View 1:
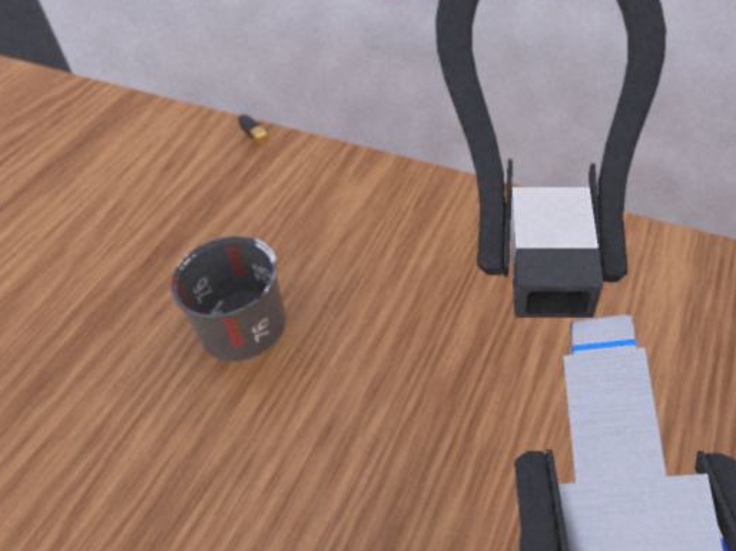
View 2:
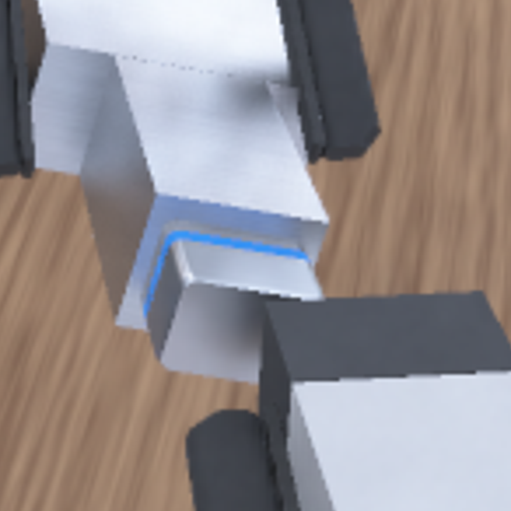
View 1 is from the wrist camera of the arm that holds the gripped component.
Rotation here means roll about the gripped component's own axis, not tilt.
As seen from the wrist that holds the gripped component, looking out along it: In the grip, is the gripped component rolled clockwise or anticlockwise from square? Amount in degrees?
anticlockwise, 15°

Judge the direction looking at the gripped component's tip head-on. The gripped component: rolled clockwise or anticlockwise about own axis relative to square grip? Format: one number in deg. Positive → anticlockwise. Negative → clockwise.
-15
